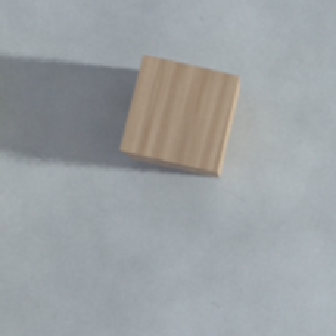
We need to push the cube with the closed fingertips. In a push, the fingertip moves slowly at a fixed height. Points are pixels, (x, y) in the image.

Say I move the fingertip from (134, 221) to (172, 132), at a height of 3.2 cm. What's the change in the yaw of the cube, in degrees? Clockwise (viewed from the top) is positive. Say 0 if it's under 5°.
0
